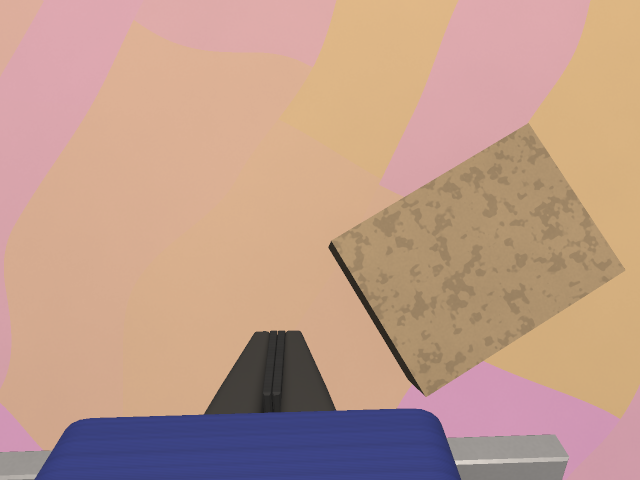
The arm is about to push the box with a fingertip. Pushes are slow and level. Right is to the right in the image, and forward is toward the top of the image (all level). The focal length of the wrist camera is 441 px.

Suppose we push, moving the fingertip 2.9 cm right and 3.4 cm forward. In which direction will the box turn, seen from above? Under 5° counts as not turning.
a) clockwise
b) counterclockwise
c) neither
a

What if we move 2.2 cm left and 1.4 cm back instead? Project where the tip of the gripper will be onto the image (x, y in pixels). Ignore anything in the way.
(201, 393)

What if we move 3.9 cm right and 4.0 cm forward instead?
(406, 212)

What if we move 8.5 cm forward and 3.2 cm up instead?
(272, 7)

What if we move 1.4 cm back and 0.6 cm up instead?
(276, 400)

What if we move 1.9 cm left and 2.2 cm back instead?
(213, 423)
